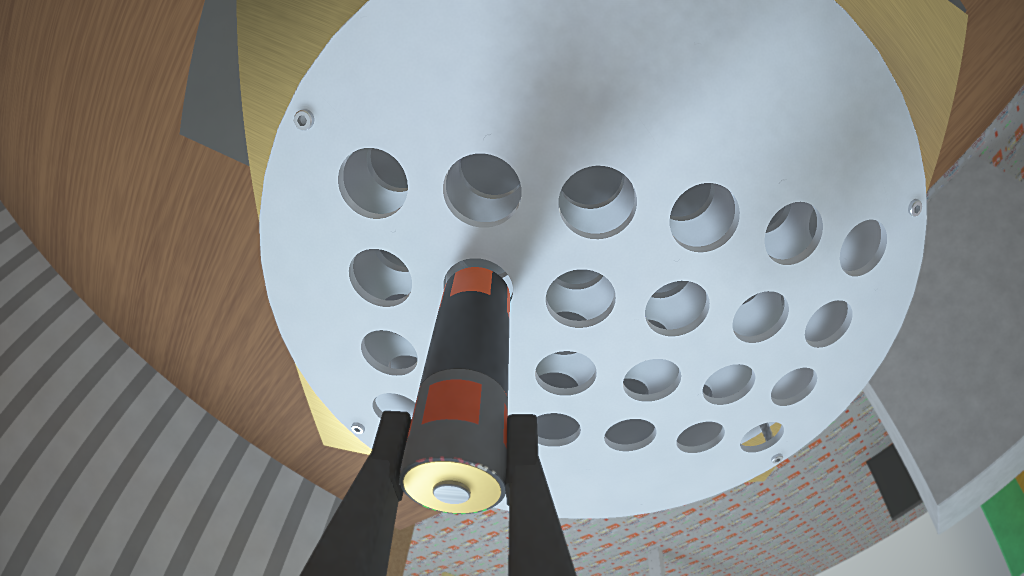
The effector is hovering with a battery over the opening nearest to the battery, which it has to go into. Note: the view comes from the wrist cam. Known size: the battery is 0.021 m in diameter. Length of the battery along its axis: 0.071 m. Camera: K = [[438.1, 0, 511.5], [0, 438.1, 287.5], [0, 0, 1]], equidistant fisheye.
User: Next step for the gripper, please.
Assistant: Swing the battery's back end 3.7° to the left and 2.3° further from the camera, pivoting on its tip. Then push it straight in.

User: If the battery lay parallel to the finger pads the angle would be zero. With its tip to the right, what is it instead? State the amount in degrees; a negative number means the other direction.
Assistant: 0.0
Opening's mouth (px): [477, 289]
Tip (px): [476, 295]
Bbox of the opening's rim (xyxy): [443, 258, 513, 317]
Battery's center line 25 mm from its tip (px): [469, 345]
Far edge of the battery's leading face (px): [469, 321]
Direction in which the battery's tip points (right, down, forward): [0.01, -0.52, 0.85]
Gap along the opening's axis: 2.8 mm
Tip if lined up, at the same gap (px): [476, 294]
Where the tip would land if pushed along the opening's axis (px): [478, 290]
